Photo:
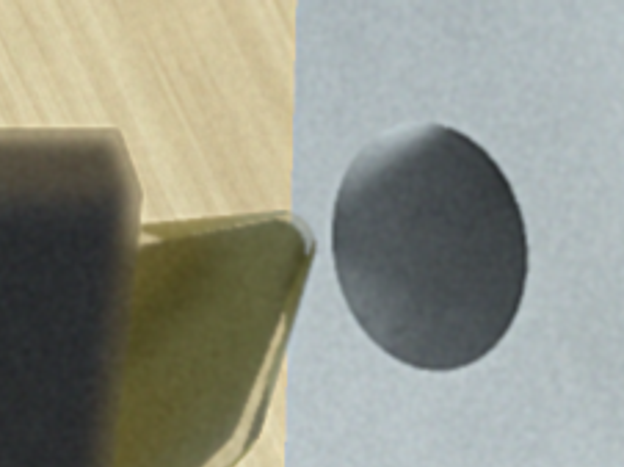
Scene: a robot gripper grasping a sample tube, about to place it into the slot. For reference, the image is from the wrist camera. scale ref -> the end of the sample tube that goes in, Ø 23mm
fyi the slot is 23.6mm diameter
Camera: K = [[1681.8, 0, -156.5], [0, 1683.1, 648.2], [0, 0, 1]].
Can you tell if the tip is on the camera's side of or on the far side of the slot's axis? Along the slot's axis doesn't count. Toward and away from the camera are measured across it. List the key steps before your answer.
Tip at (287, 240), slot at (423, 249)
Gap along the axis ≈ 18.5 mm
Pushed straight in, it lands at (434, 196)
Its miss has a component of 23.2 px towards the camera
Scale that way ≈ 8.45 px/mm
Offset = 23.2 / 8.45 = 2.7 mm
Answer: Camera's side
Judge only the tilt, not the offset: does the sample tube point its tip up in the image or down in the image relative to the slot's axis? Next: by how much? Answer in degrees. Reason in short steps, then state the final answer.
Tip at (287, 240)
20 mm back along its center line: (152, 351)
If it were straight, that would be at (110, 292)
The difference has a component of 68.8 px down in the image
At about 12.21 px/mm, that's 68.8 / 12.21 = 5.6 mm
Its rear end leans asin(5.6 / 20) = 16° that way, so its tip points up in the image
Answer: Up, 16°
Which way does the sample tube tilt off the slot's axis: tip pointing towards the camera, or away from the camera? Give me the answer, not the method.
Away
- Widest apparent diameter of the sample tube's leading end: 65 px
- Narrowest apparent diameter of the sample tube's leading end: 51 px
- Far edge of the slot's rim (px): (336, 274)
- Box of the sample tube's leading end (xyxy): [259, 210, 316, 270]
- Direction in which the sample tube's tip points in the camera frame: [0.68, -0.57, 0.46]
